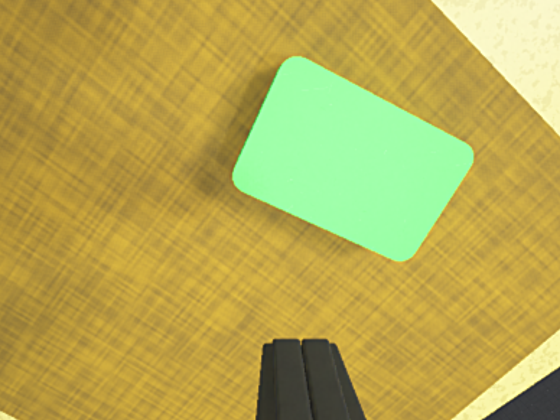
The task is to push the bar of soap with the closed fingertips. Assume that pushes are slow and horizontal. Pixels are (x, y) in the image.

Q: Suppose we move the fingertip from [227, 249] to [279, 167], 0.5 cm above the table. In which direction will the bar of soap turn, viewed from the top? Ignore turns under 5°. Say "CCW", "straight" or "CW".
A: CW
